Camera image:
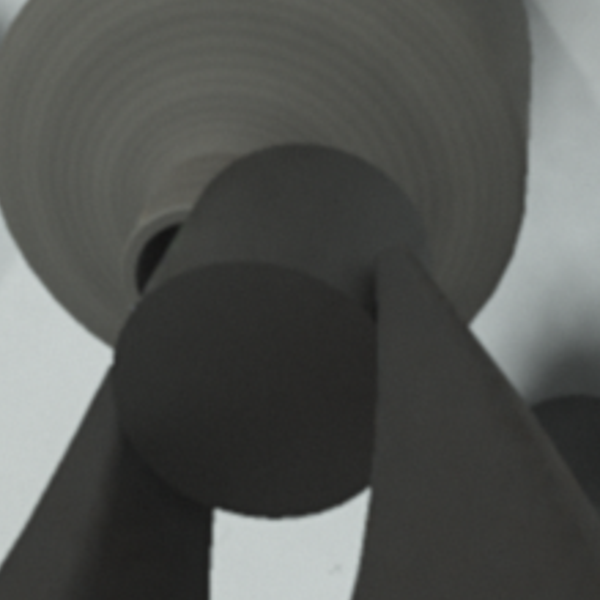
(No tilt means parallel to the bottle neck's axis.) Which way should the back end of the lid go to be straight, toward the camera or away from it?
Away from the camera, by 5°.

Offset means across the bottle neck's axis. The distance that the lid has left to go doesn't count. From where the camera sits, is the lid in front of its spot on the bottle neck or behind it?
in front

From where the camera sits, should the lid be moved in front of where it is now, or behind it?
behind

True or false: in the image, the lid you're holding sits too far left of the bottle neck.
False

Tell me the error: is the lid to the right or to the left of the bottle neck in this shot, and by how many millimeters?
To the right, 9 millimeters

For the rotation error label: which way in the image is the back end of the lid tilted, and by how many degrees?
Left, 2°
